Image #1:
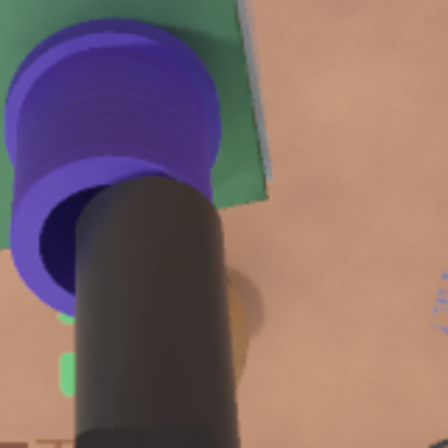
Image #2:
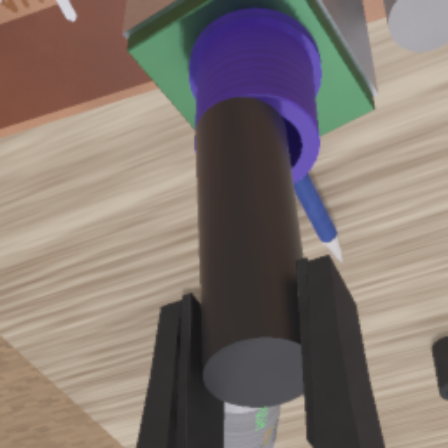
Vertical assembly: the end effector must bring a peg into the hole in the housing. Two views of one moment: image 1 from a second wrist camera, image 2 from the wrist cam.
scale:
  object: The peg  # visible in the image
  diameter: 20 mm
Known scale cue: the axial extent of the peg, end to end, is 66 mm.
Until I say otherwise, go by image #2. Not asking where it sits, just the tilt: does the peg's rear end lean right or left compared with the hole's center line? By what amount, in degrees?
3° right
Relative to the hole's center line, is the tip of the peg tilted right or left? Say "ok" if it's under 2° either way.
left
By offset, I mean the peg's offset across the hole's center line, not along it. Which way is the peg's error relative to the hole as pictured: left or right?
Left
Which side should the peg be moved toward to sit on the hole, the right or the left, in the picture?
right
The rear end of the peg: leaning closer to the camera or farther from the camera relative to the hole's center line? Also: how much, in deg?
1° closer
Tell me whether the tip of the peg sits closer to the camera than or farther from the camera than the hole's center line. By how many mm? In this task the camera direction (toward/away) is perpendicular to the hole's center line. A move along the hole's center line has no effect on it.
4.0 mm closer
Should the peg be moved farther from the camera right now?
Yes
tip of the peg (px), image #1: (149, 237)
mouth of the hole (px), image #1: (112, 247)
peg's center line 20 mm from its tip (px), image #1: (153, 344)
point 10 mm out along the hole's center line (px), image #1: (112, 295)
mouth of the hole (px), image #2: (257, 147)
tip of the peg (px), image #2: (240, 135)
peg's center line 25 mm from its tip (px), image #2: (247, 213)
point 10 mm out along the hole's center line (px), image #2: (258, 178)
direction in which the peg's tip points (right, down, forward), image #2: [-0.06, -0.79, 0.62]
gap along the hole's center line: 0.7 mm
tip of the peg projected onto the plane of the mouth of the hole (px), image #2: (240, 133)
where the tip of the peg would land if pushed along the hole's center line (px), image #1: (149, 234)
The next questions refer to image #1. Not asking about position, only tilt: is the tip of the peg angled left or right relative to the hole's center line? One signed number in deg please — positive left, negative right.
0
